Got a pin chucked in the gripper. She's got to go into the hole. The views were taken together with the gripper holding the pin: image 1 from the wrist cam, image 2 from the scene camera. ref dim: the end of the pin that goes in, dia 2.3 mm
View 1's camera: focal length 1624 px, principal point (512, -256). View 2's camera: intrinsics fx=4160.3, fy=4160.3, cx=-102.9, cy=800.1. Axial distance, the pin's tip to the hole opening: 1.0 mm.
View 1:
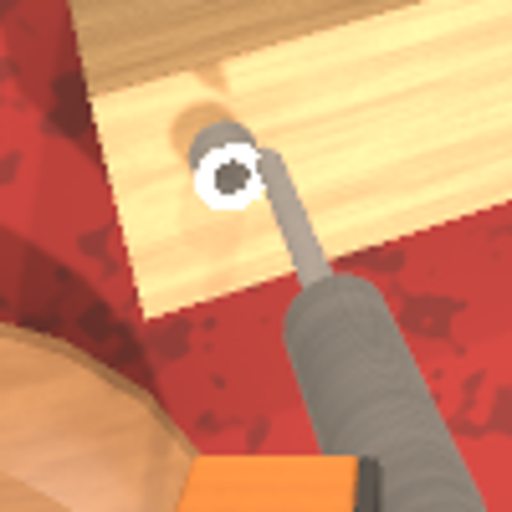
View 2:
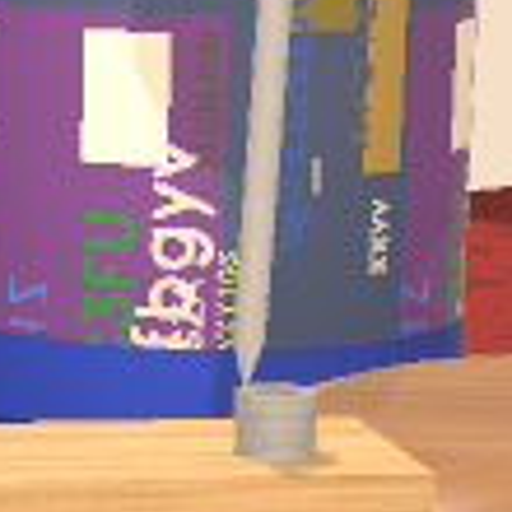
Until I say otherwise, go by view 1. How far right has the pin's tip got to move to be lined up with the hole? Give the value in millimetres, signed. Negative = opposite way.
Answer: -3.3
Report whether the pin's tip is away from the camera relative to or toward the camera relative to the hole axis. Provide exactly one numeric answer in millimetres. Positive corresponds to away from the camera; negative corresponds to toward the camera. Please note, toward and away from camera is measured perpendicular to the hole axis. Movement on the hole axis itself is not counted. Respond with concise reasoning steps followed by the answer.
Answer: View 1: tip at (262, 147), hole at (231, 177)
View 2: tip at (245, 384), hole at (276, 391)
Let g be the gap along the axis, d the offset away from view 1's camera, and s the offset to the right in view 1
s ≈ 3.3 mm
In view 1 it looks -1.3 mm out along the axis: 0.49 g + 0.87 d - 0.02 s = -1.3
In view 2 it looks 0.4 mm out along the axis: 0.98 g + 0.17 d - 0.07 s = 0.4
Solving: g = 1.0 mm, d = -2.0 mm
Answer: -2.0
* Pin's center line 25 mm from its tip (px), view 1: (316, 277)
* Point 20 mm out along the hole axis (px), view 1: (277, 304)
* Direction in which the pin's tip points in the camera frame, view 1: [-0.30, -0.13, 0.95]
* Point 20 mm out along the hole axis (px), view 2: (286, 115)
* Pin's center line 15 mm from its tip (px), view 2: (261, 180)
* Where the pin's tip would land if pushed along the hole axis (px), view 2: (244, 397)
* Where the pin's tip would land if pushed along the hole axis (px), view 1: (260, 142)
